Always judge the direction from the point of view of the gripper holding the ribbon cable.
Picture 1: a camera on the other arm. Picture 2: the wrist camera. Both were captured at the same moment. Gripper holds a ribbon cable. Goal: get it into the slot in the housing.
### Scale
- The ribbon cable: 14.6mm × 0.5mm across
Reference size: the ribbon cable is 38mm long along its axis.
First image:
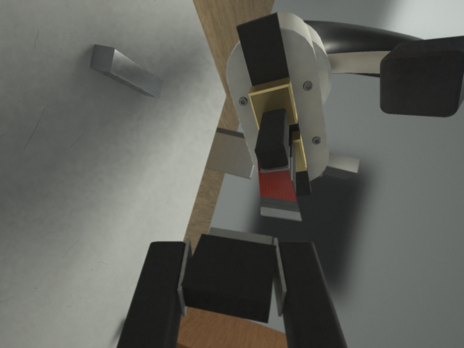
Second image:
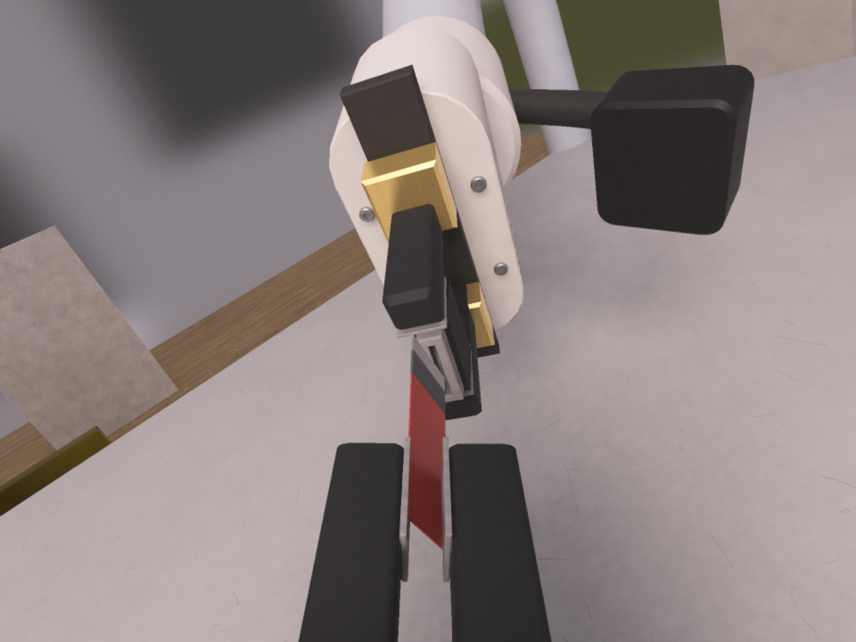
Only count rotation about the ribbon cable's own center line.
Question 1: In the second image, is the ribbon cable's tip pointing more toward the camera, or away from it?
away
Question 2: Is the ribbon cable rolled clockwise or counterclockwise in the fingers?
counterclockwise
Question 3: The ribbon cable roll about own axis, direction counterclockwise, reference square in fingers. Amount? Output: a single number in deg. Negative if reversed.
27
